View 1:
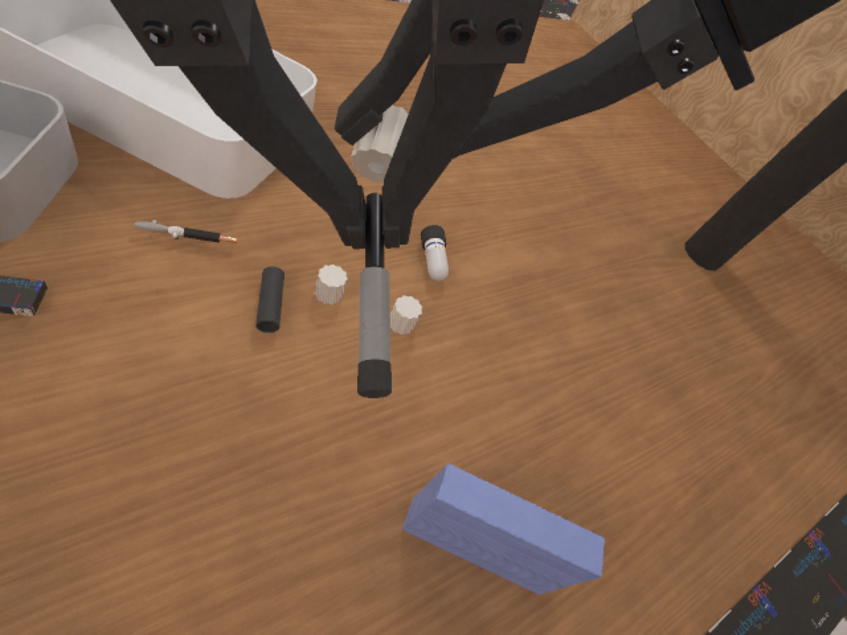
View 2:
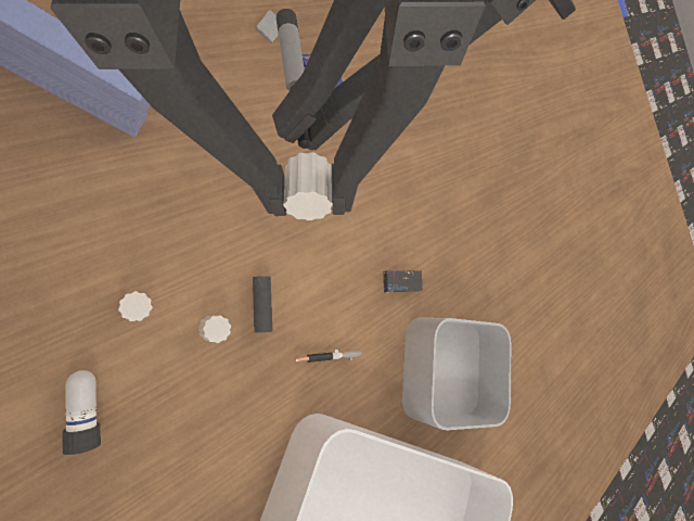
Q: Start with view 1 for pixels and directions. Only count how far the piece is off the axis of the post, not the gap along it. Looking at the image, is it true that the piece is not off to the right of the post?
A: No
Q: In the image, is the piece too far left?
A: No
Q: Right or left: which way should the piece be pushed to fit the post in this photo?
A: It should be pushed to the left.
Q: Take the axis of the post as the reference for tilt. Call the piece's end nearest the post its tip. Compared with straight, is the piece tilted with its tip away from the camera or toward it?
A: It's tilted with its tip away from the camera.
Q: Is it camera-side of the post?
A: Yes.
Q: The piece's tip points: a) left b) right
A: a
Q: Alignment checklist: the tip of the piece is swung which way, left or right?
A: left
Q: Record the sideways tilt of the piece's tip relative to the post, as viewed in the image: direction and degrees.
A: Left, 14°
